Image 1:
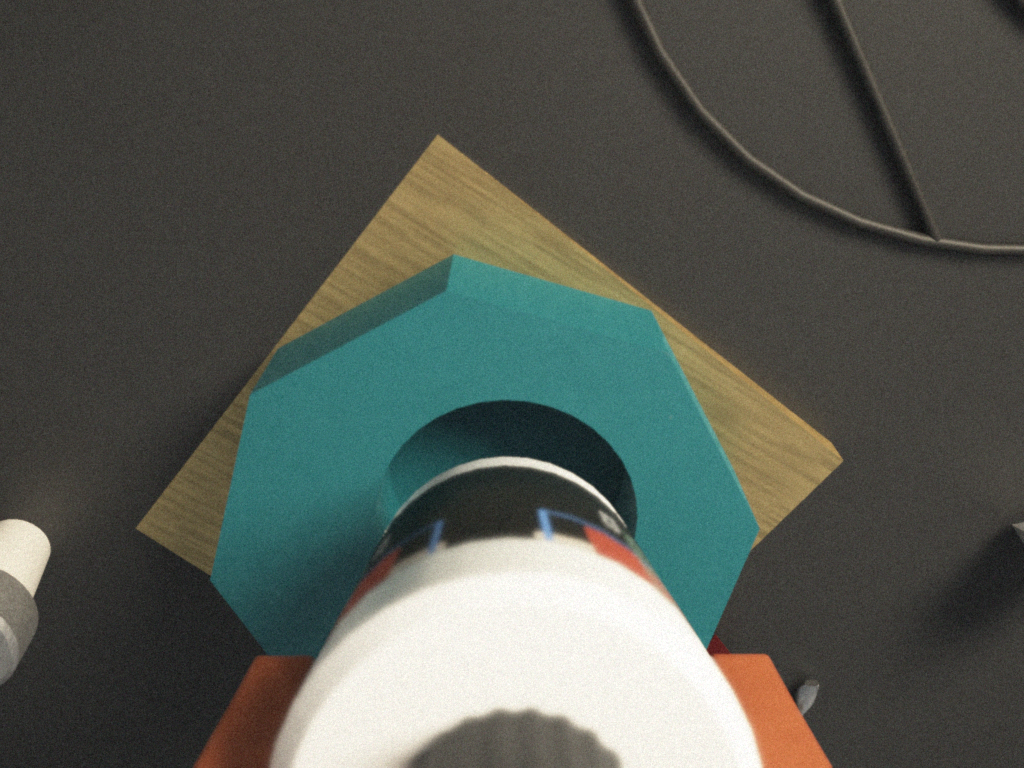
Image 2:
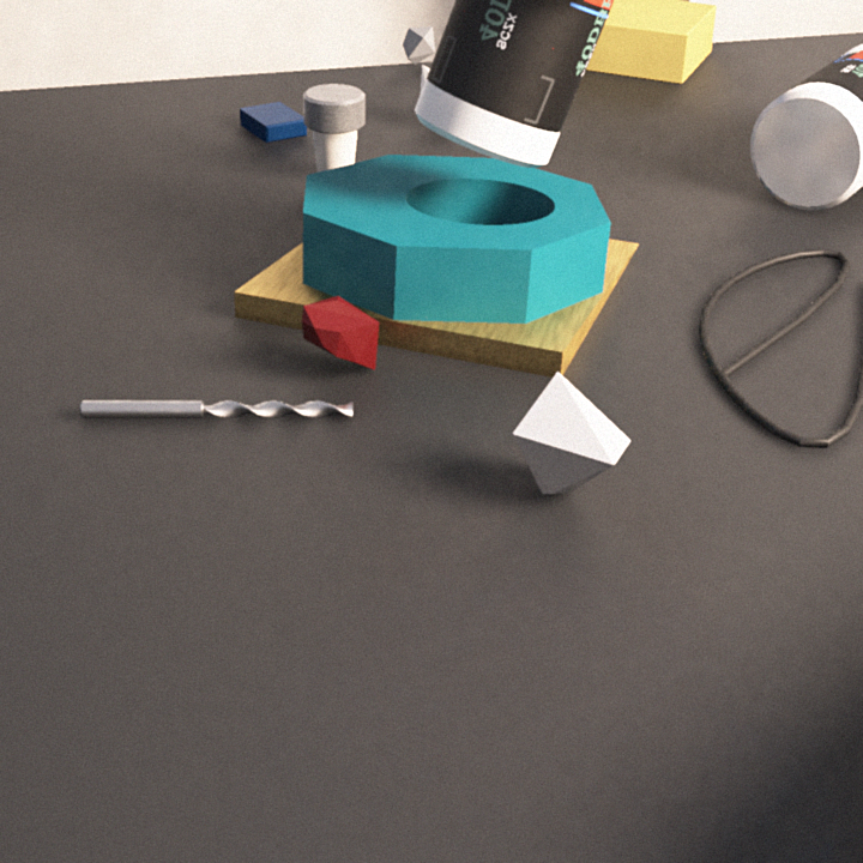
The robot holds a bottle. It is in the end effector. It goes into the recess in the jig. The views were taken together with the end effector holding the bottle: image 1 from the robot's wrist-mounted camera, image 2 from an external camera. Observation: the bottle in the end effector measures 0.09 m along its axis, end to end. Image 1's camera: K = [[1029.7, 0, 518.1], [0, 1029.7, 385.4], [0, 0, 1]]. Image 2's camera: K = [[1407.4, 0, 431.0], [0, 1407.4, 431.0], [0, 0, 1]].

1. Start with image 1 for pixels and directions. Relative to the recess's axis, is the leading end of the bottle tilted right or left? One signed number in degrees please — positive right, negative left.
-1
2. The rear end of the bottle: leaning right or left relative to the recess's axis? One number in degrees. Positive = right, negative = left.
1
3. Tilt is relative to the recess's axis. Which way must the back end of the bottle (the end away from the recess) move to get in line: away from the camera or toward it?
Away from the camera
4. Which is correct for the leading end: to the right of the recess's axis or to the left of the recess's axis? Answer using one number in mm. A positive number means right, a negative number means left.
0
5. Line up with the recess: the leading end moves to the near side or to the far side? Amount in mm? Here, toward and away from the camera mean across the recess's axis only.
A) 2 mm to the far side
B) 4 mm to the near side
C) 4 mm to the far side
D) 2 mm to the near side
D
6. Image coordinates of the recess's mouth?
[506, 520]
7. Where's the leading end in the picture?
[506, 587]
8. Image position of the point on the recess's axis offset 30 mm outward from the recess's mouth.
[505, 623]
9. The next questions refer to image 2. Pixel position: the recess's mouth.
[480, 200]
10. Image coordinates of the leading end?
[478, 142]
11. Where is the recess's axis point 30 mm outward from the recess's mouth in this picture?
[487, 101]
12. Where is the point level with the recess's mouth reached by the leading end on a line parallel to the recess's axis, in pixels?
[474, 201]
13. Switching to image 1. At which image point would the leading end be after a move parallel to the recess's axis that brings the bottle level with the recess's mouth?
[507, 529]
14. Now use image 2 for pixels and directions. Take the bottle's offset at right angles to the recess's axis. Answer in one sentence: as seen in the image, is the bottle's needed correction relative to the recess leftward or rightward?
Its needed correction is rightward.
